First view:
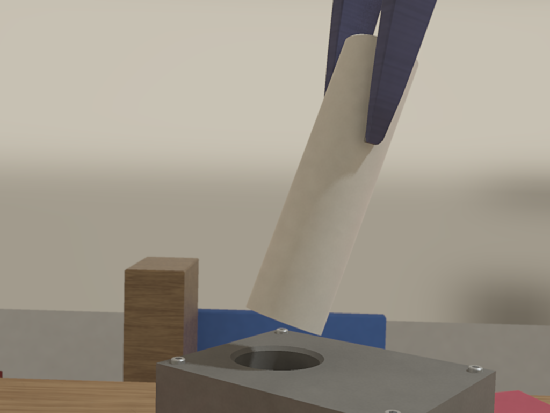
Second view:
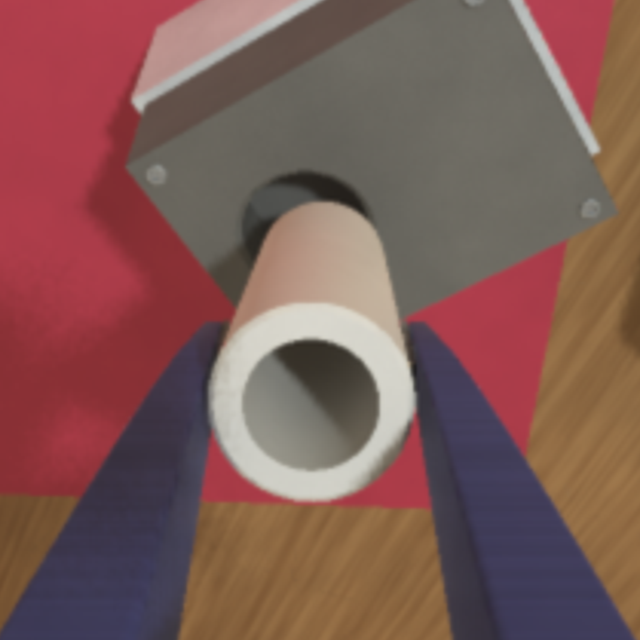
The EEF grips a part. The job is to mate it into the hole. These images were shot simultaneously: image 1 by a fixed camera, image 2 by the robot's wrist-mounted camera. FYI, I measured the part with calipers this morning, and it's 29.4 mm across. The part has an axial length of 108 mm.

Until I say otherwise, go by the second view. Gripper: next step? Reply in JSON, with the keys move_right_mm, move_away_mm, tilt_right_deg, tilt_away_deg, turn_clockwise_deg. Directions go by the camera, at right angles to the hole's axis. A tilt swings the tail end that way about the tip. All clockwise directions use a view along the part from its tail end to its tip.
{"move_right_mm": -4.2, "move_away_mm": 0.3, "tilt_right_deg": 1, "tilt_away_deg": 21, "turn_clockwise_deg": 0}
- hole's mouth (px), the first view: (277, 357)
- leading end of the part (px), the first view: (283, 320)
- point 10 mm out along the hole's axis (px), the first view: (277, 330)
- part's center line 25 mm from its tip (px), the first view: (306, 256)
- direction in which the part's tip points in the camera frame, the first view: [-0.35, 0.93, -0.10]
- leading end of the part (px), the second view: (322, 263)
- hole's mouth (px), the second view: (305, 233)
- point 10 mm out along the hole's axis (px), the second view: (304, 253)
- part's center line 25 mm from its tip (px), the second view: (320, 284)
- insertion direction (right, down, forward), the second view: [0.00, -0.52, 0.85]
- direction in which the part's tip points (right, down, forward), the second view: [0.02, -0.18, 0.98]
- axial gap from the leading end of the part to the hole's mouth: 14.6 mm
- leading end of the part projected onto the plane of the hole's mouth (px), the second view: (322, 232)
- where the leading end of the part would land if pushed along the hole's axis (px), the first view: (282, 360)
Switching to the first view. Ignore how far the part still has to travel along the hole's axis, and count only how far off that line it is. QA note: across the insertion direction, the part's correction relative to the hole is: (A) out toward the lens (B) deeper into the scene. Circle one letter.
B
